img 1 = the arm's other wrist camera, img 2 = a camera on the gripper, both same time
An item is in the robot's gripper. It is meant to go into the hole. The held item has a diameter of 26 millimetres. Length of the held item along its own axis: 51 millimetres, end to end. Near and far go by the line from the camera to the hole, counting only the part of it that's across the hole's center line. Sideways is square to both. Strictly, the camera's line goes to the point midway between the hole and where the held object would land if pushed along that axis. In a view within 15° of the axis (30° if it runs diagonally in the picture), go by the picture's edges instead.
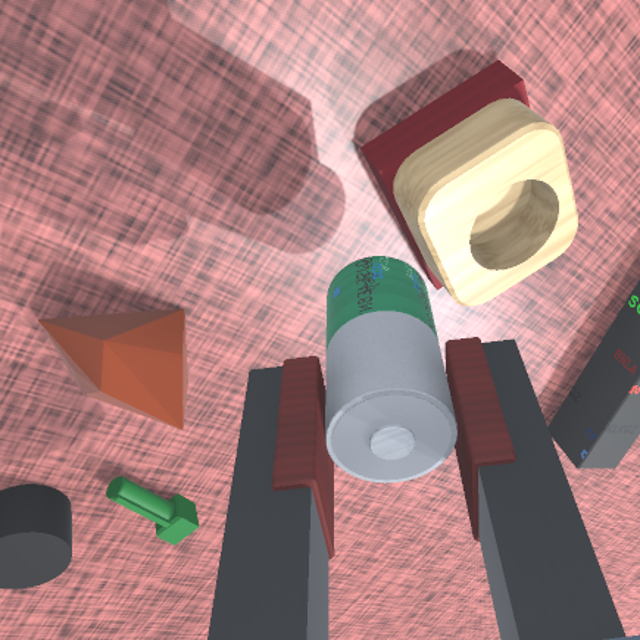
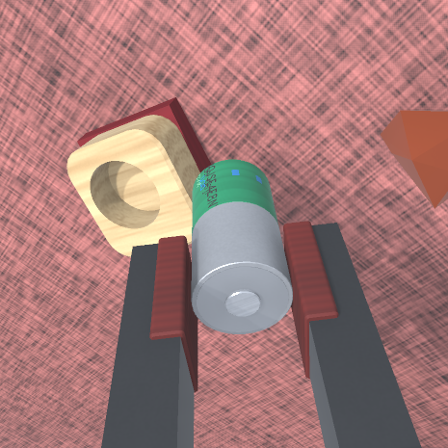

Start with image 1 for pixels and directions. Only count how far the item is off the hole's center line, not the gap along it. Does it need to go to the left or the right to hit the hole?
right

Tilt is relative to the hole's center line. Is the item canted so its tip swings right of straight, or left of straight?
Right

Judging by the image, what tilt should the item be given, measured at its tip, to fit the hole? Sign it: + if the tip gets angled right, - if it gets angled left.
-12.1°

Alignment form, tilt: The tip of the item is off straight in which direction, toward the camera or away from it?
The tip is off straight by 16.1° away from the camera.
